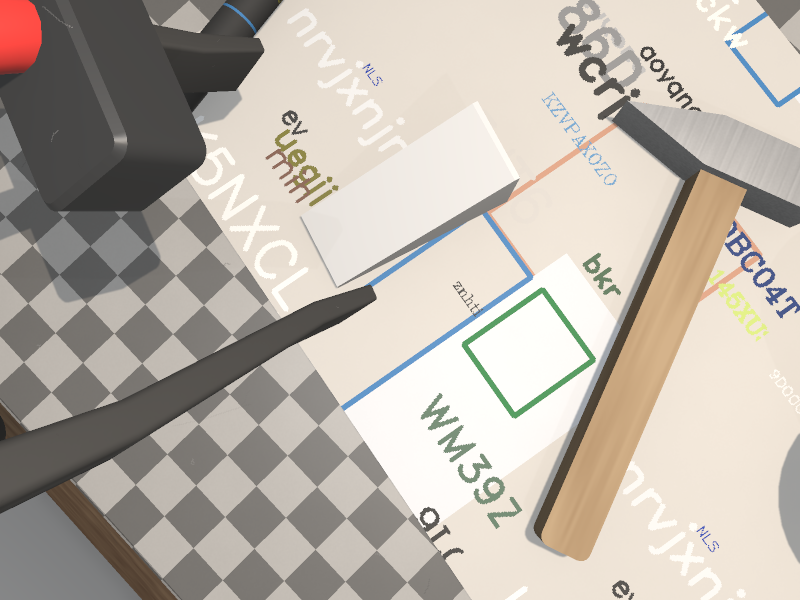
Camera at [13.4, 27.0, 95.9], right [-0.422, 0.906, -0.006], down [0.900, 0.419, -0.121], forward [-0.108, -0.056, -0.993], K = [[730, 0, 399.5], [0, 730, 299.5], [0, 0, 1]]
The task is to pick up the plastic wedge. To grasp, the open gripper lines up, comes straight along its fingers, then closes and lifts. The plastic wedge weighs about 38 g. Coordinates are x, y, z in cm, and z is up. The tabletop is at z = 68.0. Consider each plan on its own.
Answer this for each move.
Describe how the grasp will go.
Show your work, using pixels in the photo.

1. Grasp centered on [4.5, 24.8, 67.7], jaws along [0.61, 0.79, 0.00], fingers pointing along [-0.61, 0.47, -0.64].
Open fingertips: [400, 73] and [499, 254]
Their height above the table: -0.3 cm
Way in: a finger hits the table at [456, 288].
Answer: A finger hits the table on the way in.

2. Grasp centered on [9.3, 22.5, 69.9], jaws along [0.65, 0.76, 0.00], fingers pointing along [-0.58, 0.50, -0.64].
Open fingertips: [294, 131] and [387, 337]
Their height above the table: 1.9 cm
Way in: clear.
Between the pads: nothing. They close 0.6 cm short of it.
Answer: The fingers miss it, and close on air.

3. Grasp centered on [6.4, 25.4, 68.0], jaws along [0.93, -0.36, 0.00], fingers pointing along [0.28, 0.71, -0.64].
Open fingertips: [364, 280] and [518, 135]
Their height above the table: 0.0 cm
Way in: a finger hits the plastic wedge at [323, 238].
Answer: A finger hits the plastic wedge on the way in.

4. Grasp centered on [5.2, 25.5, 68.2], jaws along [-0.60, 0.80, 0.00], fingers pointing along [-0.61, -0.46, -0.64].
Open fingertips: [351, 202] and [562, 160]
Their height above the table: 0.2 cm
Way in: a finger hits the plastic wedge at [362, 262].
Answer: A finger hits the plastic wedge on the way in.

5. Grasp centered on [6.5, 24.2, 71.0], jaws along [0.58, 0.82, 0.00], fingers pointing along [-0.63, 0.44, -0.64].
Open fingertips: [358, 76] and [477, 277]
Their height above the table: 3.0 cm
Way in: clear.
Between the pads: nothing. They close 0.4 cm short of it.
Answer: The fingers miss it, and close on air.
